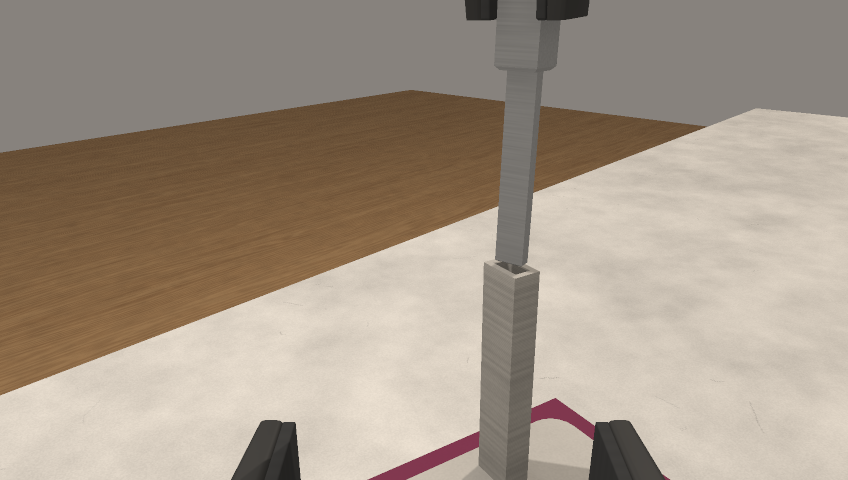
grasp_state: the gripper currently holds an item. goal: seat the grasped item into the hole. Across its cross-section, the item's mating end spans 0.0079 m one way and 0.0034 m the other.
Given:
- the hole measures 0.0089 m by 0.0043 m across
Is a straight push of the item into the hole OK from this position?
Not yet. Twist the item 24 deg clockwise, as seen from its tail end. Then slide it straight in.
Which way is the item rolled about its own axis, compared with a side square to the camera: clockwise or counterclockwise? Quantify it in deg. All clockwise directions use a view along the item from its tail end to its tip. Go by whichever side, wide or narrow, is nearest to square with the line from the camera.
25 deg clockwise
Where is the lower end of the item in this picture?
(511,261)
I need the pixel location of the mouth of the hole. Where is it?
(511,266)
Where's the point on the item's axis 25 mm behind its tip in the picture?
(517,170)
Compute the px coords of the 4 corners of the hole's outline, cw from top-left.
(494,262), (507,259), (528,270), (515,274)
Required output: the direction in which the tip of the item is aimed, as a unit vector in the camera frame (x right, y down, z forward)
[-0.02, 0.94, 0.35]
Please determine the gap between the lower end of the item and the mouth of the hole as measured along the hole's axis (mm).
1
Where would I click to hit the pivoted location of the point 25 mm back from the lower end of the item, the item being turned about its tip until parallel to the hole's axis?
(515,170)
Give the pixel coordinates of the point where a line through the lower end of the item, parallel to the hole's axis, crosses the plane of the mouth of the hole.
(510,266)
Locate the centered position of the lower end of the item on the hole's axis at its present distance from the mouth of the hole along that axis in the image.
(511,262)
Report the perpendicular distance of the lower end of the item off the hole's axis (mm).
0
